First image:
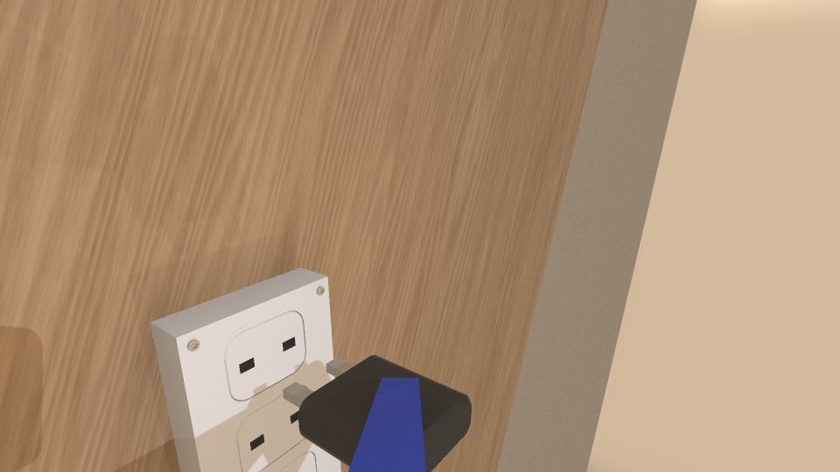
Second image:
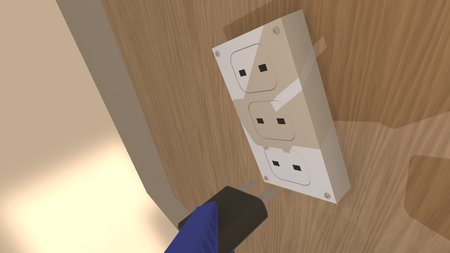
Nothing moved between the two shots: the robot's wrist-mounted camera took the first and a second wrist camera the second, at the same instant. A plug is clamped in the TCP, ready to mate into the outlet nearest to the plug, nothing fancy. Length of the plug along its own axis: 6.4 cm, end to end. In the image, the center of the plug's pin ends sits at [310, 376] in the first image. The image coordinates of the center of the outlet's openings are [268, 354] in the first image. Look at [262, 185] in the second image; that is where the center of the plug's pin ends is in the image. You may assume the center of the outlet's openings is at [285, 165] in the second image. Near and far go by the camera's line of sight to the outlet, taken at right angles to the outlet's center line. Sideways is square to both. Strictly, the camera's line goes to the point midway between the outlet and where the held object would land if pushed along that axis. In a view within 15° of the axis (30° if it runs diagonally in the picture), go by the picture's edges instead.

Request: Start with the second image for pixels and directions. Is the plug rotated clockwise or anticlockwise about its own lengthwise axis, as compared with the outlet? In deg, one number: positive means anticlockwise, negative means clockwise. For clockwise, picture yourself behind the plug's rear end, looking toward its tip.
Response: 0

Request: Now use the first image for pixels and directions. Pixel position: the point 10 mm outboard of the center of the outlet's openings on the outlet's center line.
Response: [283, 361]

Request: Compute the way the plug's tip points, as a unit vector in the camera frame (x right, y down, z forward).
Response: [-0.80, -0.19, 0.57]

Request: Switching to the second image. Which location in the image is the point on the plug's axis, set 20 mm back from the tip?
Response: [243, 201]

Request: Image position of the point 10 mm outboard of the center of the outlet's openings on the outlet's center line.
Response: [277, 172]

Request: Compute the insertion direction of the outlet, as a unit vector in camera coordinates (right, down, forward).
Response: [0.74, -0.47, 0.48]

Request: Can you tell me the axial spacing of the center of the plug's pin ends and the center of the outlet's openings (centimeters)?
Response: 2.80

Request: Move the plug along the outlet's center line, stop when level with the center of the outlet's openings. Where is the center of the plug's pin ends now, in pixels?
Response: [285, 165]

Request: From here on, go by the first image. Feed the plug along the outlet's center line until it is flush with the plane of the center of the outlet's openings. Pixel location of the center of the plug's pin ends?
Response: [268, 354]
